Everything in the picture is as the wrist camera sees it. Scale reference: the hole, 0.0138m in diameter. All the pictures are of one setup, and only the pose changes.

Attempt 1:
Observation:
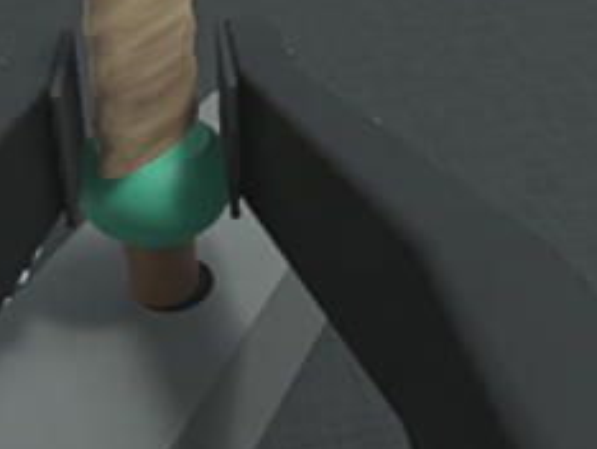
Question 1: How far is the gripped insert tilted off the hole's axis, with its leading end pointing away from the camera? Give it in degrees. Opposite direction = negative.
-1.8
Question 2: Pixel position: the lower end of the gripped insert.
[162, 283]
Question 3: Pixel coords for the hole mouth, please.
[173, 283]

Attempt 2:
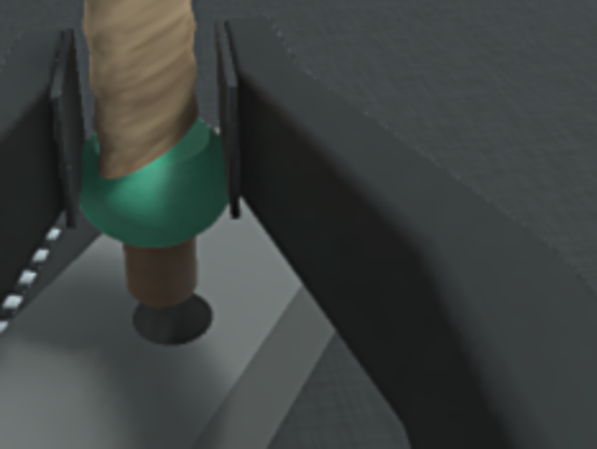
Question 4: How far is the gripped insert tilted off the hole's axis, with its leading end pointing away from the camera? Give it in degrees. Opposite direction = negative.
0.0
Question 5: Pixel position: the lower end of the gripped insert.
[162, 283]
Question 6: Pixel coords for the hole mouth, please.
[172, 316]

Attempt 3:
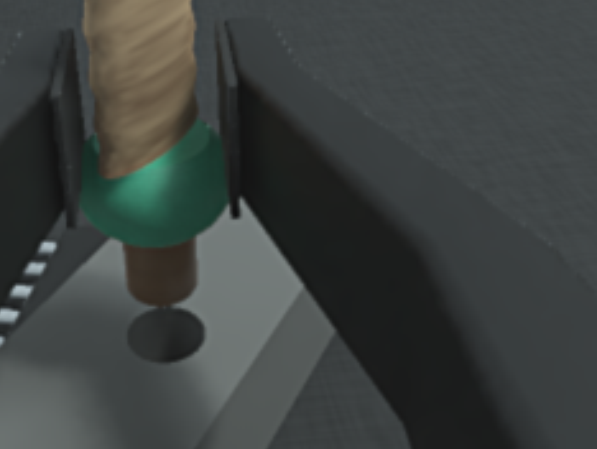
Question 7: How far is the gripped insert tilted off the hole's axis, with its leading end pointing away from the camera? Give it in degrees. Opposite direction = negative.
0.0
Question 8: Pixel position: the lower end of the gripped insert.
[162, 283]
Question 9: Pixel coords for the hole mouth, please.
[166, 333]

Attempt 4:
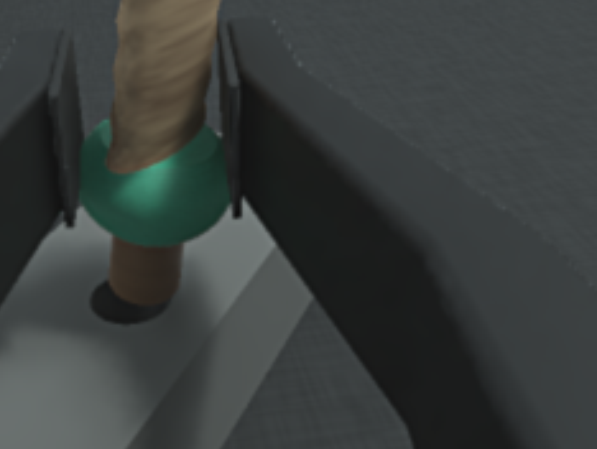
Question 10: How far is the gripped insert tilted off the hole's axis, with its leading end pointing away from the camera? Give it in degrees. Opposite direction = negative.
4.7
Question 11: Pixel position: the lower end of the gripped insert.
[143, 281]
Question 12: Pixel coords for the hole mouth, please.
[130, 297]

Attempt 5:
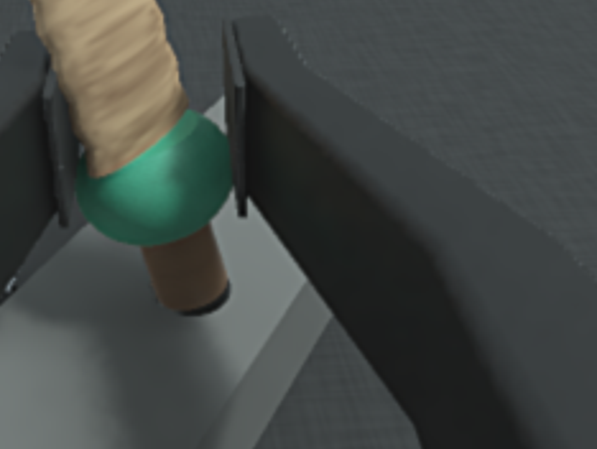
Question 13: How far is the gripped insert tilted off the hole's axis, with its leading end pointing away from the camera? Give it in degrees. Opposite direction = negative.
-9.2
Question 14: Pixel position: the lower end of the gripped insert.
[193, 287]
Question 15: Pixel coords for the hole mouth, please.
[190, 286]

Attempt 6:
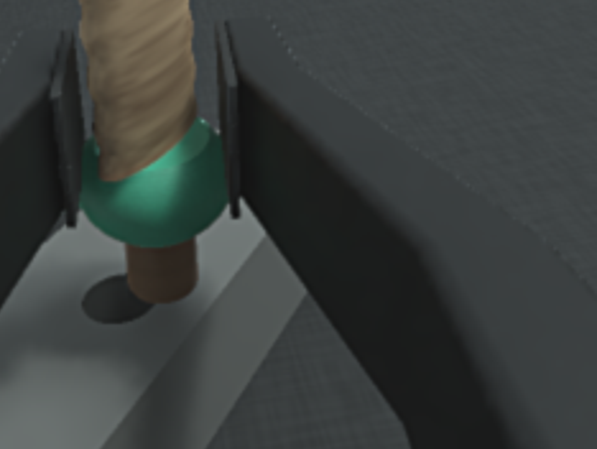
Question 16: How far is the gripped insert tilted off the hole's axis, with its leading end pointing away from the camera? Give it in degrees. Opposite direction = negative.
4.6
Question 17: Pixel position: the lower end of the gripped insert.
[163, 279]
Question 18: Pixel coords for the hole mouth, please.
[120, 297]
